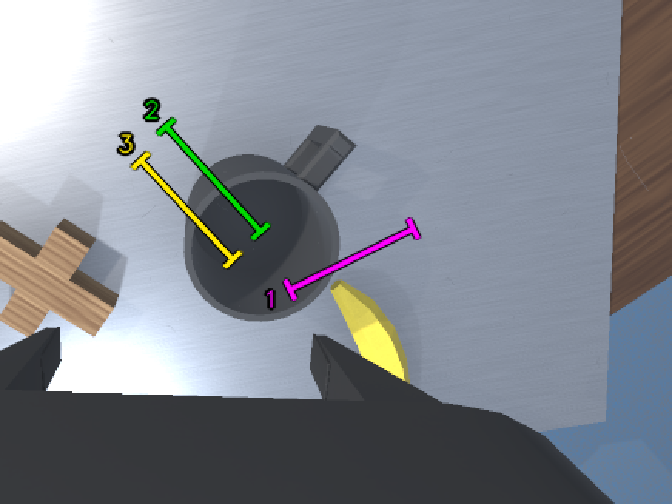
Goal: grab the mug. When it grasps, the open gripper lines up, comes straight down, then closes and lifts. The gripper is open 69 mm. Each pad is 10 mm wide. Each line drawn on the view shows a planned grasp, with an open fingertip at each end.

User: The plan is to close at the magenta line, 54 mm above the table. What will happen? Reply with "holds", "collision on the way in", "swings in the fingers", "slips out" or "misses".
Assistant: collision on the way in
